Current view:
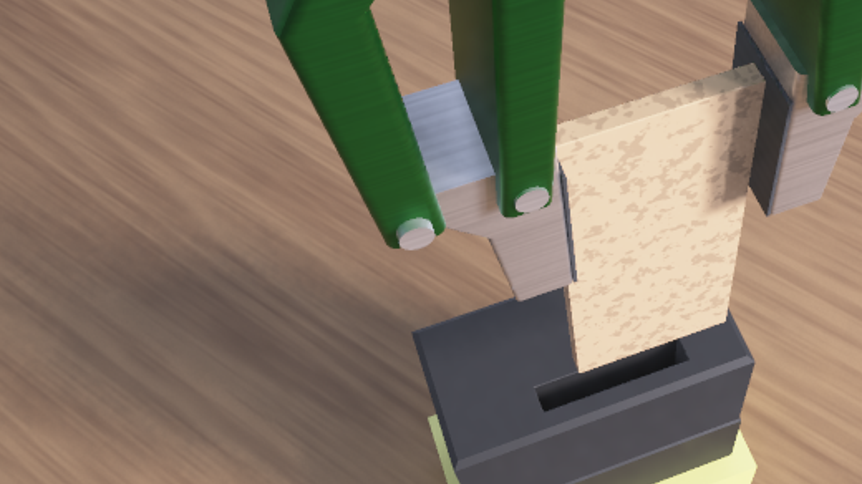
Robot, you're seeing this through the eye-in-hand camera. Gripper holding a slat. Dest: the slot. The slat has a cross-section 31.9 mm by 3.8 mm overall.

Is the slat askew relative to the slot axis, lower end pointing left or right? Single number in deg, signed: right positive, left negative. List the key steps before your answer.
Lower end at (649, 339)
50 mm back along its center line: (652, 203)
If it were straight, that would be at (656, 207)
The difference has a component of 3.9 px left
At about 6.26 px/mm, that's 3.9 / 6.26 = 0.6 mm
Its rear end leans asin(0.6 / 50) = 1° that way, so its lower end points right
So: 1

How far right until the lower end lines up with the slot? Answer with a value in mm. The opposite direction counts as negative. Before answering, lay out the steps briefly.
Lower end at (649, 339), slot at (611, 373)
Gap along the axis ≈ 20.0 mm
Pushed straight in, it lands at (647, 377)
Its miss has a component of 35.9 px right
Scale that way ≈ 4.52 px/mm
Offset = 35.9 / 4.52 = 7.9 mm
So: -7.9

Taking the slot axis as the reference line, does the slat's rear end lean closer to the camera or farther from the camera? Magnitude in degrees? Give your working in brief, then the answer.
Lower end at (649, 339)
50 mm back along its center line: (652, 203)
If it were straight, that would be at (656, 207)
The difference has a component of 3.8 px farther from the camera
At about 5.26 px/mm, that's 3.8 / 5.26 = 0.7 mm
Its rear end leans asin(0.7 / 50) = 1° that way, so its lower end points closer to the camera
So: Farther, 1°

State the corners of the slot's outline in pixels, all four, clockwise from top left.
(534, 387), (677, 336), (688, 359), (543, 412)

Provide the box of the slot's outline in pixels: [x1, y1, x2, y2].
[534, 336, 688, 412]

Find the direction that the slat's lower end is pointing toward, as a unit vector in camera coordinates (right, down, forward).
[0.05, 0.53, 0.85]

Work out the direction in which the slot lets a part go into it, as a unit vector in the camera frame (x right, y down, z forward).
[0.03, 0.51, 0.86]

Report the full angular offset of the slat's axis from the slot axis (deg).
1°
